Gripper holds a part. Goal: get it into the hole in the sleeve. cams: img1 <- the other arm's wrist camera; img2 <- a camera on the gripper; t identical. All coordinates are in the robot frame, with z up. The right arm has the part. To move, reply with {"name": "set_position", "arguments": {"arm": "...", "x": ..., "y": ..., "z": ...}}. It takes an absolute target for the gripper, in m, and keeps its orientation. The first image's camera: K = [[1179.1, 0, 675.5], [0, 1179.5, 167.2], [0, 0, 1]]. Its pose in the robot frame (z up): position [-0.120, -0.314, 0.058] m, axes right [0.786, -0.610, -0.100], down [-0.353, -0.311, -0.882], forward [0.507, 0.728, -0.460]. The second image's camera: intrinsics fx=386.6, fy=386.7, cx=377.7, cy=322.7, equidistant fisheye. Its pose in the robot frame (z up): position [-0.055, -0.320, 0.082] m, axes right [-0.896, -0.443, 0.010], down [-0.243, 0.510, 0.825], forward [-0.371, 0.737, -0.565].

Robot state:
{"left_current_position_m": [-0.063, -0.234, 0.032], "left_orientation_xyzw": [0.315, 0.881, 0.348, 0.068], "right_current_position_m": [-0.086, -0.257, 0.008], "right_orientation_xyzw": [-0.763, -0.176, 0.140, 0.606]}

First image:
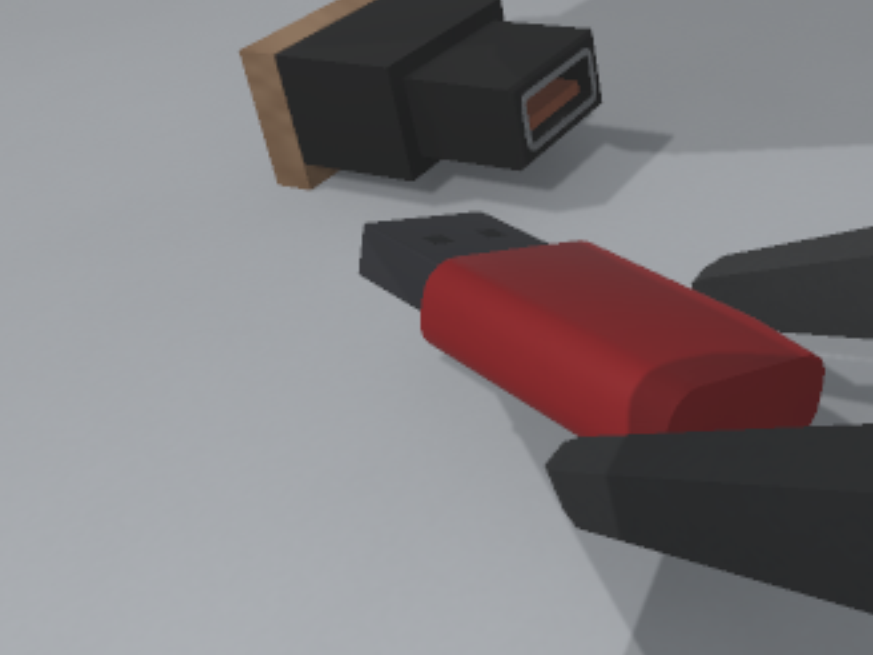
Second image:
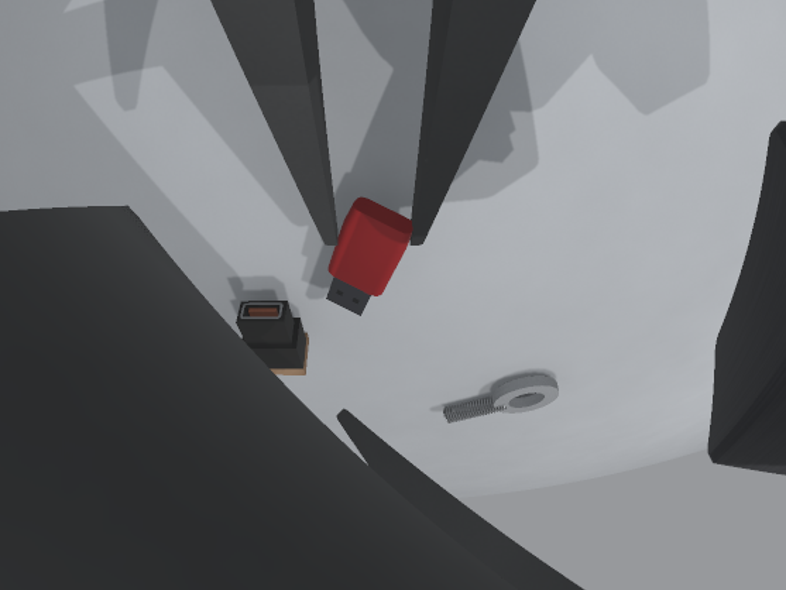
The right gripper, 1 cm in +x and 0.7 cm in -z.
{"name": "set_position", "arguments": {"arm": "right", "x": -0.076, "y": -0.257, "z": 0.001}}

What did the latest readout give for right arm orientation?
[-0.763, -0.176, 0.140, 0.606]

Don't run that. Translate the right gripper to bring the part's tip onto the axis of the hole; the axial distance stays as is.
{"name": "set_position", "arguments": {"arm": "right", "x": -0.061, "y": -0.245, "z": 0.009}}
